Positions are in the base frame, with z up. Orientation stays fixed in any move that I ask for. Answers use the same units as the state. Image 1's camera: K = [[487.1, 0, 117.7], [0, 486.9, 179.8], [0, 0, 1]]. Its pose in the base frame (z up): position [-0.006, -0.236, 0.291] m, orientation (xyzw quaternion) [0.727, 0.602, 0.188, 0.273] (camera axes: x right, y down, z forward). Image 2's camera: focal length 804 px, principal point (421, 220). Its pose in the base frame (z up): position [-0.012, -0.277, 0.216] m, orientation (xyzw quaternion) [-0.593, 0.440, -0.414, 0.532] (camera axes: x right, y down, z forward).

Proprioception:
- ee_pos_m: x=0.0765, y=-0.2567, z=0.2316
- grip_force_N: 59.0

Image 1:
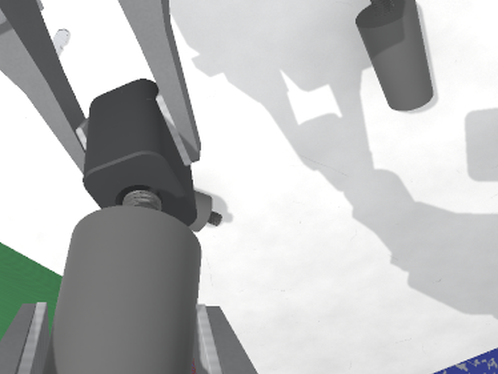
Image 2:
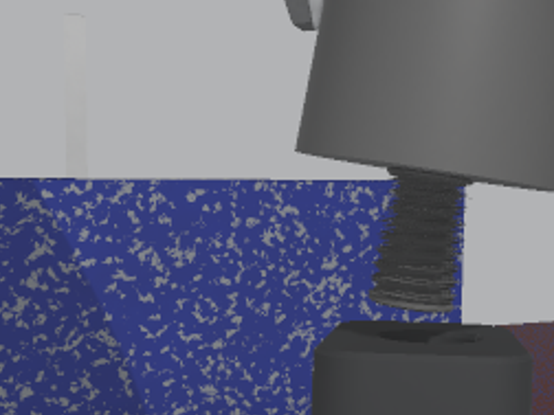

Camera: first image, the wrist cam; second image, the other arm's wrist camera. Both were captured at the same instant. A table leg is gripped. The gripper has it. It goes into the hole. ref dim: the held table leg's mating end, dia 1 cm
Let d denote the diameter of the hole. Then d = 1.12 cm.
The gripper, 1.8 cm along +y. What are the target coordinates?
x=0.0765, y=-0.2387, z=0.2316
